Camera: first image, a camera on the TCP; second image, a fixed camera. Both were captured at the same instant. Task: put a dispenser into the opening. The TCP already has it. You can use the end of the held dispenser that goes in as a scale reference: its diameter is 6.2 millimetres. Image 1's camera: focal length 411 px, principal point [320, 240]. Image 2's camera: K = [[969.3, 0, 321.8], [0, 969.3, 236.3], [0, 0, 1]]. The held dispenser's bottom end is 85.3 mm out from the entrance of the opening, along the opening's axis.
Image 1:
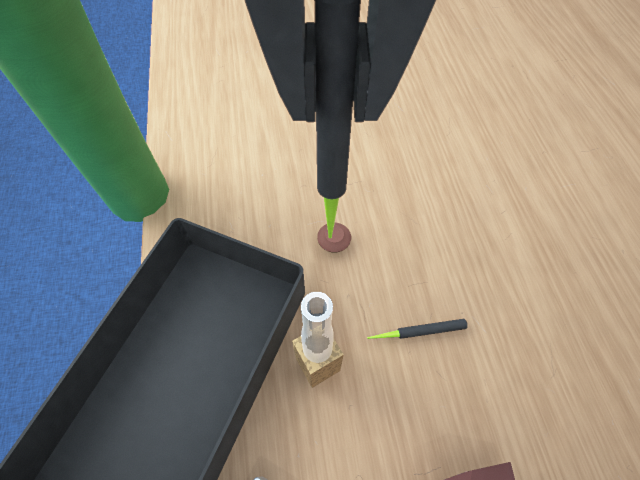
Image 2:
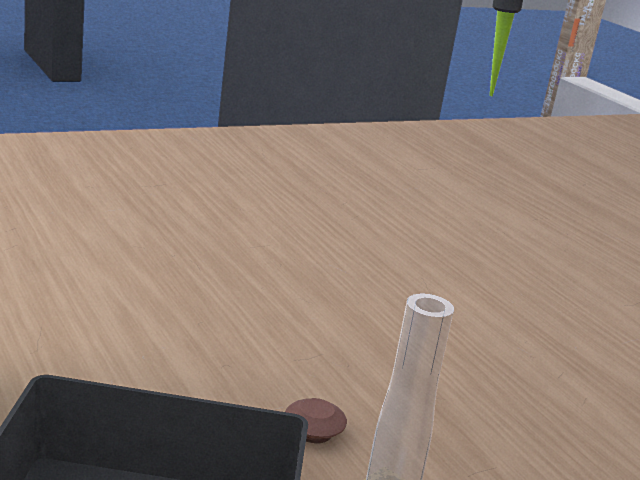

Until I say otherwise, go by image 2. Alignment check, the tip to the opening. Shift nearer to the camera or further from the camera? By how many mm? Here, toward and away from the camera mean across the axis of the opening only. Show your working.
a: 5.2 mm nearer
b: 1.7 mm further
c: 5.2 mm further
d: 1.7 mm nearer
Image 2: tip at [491, 95], opening at [430, 305]
Image 1: tip at [330, 237], opening at [316, 306]
Let g be the gap along the axis, d the offset away from image 2's camera, and s the offset to the right in image 2
s ≈ 5.8 mm
In image 2 it looks 77.1 mm out along the axis: 0.89 g + 0.45 d = 77.1
In image 1 it looks 27.6 mm out along the axis: 0.34 g + 0.8 d - 0.5 s = 27.6
Solving: g = 85.8 mm, d = 1.7 mm
Answer: d
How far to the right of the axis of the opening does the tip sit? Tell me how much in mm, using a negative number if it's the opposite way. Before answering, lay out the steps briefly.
Tip at [491, 95], opening at [430, 305]
Gap along the axis ≈ 85.3 mm
Pushed straight in, it lands at [445, 306]
Its miss has a component of 15.1 px to the right
Scale that way ≈ 2.58 px/mm
Offset = 15.1 / 2.58 = 5.9 mm
Answer: 5.9
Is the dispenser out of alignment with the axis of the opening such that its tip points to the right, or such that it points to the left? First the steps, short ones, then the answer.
Tip at [491, 95]
30 mm back along its center line: [506, 10]
If it were straight, that would be at [509, 11]
The difference has a component of 3.1 px to the left
At about 2.94 px/mm, that's 3.1 / 2.94 = 1.1 mm
Its upper end leans asin(1.1 / 30) = 2° that way, so its tip points to the right
Answer: Right
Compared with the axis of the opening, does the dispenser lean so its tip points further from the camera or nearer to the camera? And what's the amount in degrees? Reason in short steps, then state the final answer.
If it were straight, the dispenser would be seen about 76° from end-on
It's seen about 79° from end-on
Its upper end leans 79 - 76 = 3° further from the camera, so its tip points nearer to the camera
Answer: Nearer, 3°
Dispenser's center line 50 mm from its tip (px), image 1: [333, 146]
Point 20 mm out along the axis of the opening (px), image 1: [316, 293]
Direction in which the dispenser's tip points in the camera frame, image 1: [0.00, 0.54, 0.84]
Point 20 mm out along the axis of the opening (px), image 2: [440, 259]
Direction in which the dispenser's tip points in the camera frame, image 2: [-0.11, 0.93, 0.35]
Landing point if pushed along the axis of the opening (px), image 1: [327, 308]
